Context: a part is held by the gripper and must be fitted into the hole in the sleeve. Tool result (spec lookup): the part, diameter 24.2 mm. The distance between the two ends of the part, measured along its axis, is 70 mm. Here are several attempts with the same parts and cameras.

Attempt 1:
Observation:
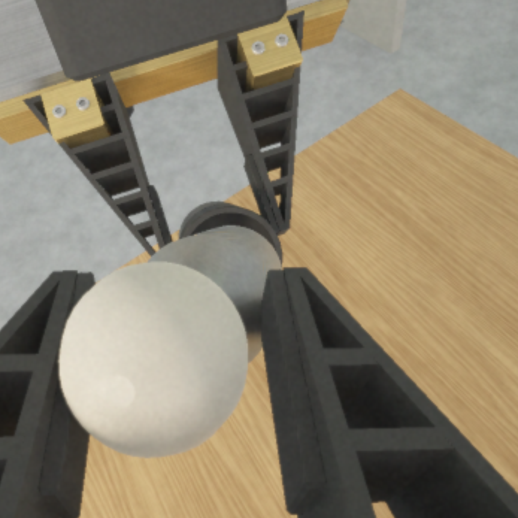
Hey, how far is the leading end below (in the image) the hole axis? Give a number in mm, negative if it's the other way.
-1
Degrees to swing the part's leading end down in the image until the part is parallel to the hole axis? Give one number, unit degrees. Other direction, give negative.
-2
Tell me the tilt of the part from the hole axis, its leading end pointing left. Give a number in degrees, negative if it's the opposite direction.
-15

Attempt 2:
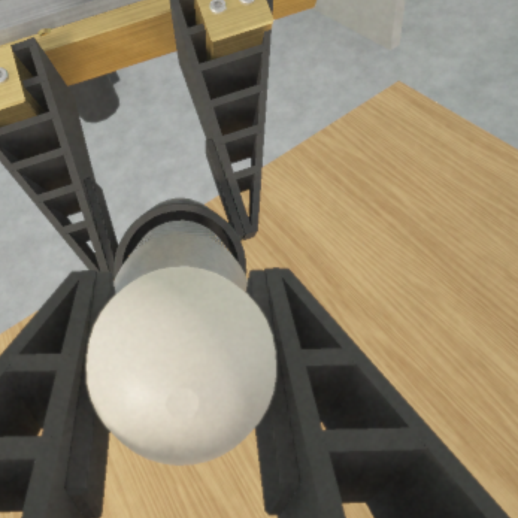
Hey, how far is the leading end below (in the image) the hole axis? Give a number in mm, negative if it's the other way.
0
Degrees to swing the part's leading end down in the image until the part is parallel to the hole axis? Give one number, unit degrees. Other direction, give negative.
0
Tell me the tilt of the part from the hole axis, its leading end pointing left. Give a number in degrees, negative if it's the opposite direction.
0

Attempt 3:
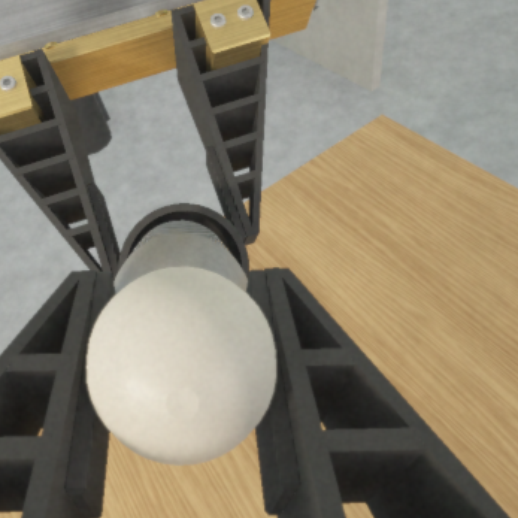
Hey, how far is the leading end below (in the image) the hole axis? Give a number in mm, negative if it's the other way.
0
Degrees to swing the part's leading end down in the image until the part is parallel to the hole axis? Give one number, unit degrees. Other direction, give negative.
5
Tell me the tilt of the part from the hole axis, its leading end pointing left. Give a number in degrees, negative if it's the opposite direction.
-1

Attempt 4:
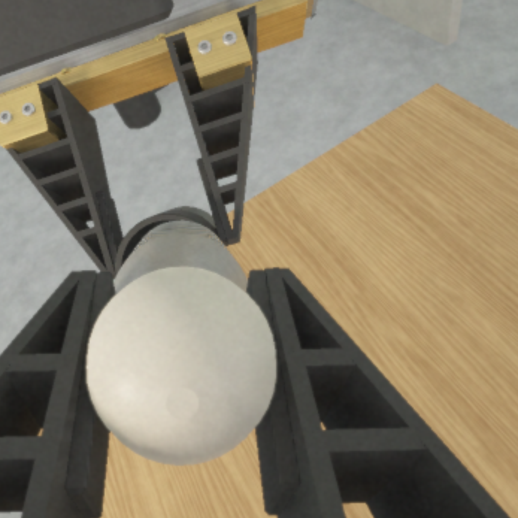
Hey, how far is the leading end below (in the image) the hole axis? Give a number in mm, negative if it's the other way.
-4
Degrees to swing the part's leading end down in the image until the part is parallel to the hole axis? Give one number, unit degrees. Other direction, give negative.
0
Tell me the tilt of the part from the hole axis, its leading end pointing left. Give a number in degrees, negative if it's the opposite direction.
6

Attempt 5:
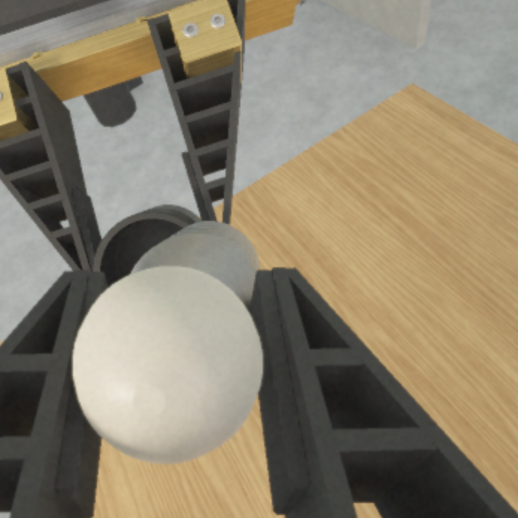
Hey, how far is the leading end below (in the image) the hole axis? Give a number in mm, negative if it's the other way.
-3
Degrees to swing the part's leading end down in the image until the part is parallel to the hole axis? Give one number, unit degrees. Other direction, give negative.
0
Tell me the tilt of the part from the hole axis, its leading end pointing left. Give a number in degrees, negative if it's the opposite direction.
-5

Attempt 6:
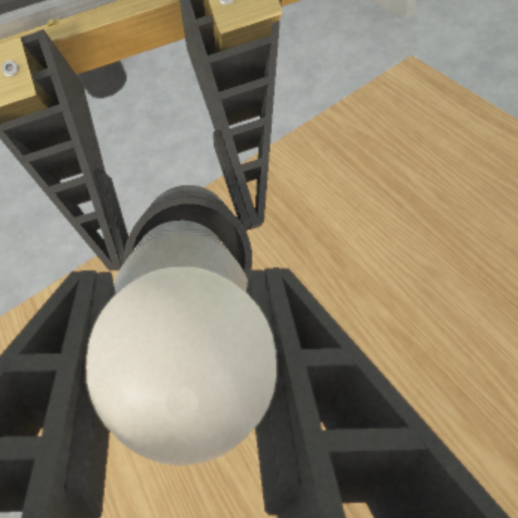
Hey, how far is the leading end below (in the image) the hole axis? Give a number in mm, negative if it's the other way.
1
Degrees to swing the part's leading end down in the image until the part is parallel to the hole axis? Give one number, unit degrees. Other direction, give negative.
-3
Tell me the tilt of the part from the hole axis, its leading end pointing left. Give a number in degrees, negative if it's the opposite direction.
1

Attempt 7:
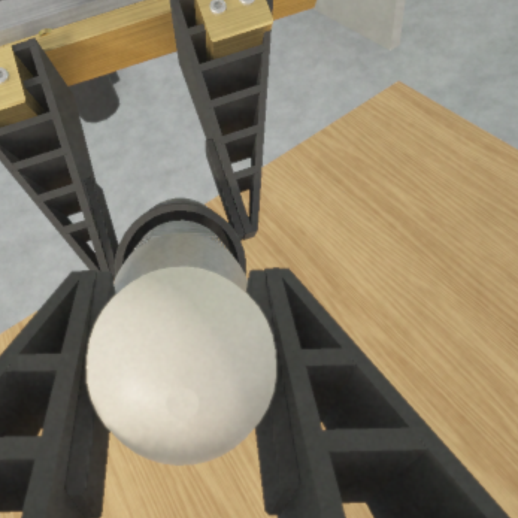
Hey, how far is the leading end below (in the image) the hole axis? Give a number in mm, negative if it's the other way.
0
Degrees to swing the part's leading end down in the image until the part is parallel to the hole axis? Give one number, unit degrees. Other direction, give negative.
0
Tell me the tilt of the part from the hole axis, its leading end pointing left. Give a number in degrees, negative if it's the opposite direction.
0

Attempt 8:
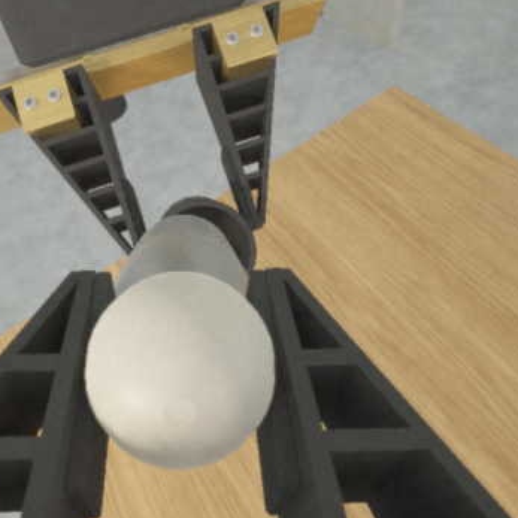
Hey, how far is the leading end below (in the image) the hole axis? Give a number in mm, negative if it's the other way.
-1
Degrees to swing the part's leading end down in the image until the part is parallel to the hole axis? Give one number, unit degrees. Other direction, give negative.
2
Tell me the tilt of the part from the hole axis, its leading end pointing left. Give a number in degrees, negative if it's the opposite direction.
-1
